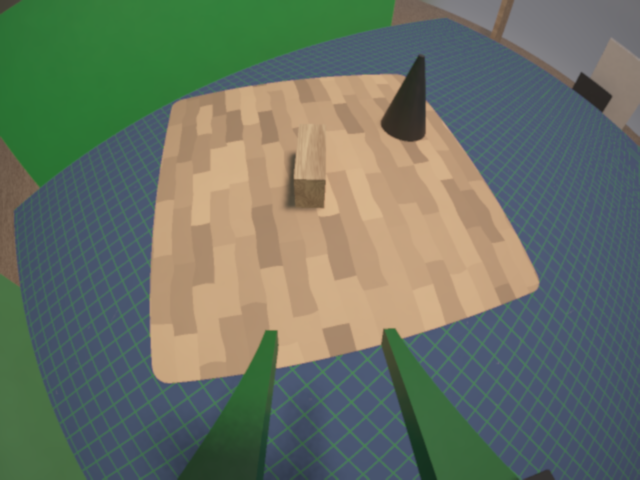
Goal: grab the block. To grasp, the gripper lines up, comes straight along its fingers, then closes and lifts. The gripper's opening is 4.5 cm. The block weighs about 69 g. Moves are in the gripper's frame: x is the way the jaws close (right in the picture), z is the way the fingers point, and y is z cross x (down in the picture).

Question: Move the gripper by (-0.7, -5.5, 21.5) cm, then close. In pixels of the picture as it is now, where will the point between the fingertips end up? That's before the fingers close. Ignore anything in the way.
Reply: (311, 163)

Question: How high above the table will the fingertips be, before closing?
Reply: 3.2 cm

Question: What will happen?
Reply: It's held firmly, and lifts cleanly.
